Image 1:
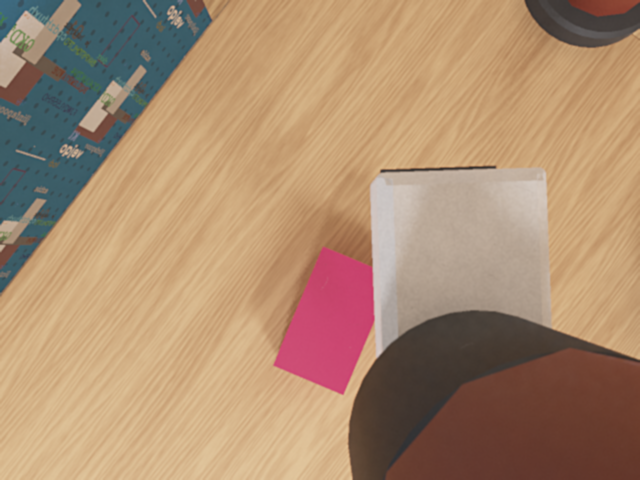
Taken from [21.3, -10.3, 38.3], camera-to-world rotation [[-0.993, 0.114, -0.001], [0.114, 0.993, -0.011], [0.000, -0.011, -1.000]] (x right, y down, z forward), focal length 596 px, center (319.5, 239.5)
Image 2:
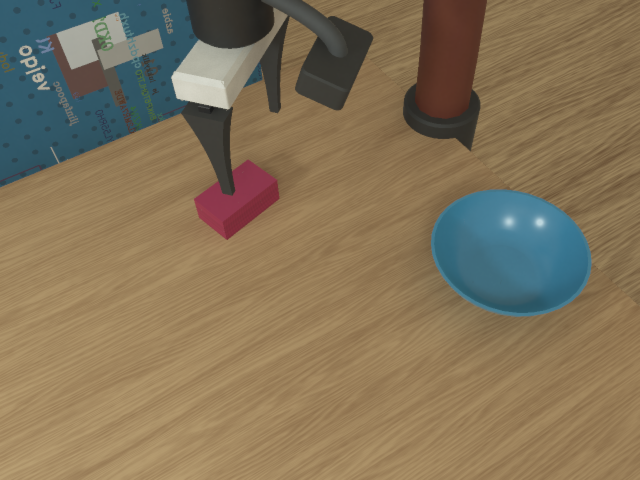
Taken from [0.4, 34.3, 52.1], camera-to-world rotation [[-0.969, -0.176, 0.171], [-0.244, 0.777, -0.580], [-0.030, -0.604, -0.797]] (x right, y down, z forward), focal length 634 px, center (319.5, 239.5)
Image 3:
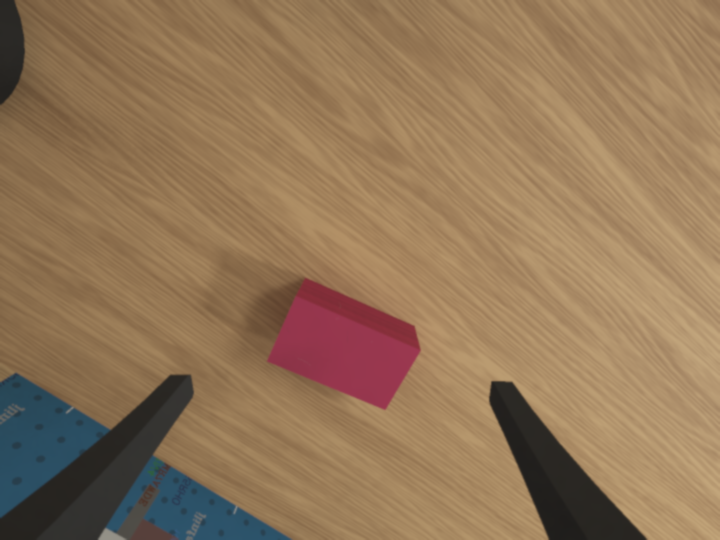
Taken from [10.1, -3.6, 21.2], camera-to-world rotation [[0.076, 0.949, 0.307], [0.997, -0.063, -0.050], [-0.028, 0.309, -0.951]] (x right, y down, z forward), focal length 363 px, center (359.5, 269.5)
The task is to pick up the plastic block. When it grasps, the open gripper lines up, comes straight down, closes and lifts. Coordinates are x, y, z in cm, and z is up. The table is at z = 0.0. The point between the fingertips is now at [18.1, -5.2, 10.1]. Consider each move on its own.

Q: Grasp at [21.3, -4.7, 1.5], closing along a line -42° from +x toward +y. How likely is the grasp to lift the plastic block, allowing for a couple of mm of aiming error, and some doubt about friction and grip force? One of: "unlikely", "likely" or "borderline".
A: likely

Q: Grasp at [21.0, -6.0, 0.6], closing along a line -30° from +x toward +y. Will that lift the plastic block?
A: Yes

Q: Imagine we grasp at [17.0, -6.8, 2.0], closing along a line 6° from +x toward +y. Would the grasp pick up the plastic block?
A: No.

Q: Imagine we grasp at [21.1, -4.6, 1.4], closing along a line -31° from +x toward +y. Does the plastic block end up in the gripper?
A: Yes

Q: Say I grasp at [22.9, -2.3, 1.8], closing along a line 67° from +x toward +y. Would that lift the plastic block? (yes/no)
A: no

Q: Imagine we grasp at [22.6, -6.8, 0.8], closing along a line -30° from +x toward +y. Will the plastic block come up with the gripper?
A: Yes

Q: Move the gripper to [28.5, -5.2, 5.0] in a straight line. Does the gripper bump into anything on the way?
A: No.

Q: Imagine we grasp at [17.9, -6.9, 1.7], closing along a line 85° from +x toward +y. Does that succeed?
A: No.

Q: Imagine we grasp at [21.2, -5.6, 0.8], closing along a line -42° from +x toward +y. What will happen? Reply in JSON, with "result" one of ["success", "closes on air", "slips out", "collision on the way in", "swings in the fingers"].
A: {"result": "success"}

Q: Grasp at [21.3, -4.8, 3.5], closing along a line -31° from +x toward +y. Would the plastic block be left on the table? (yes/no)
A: yes
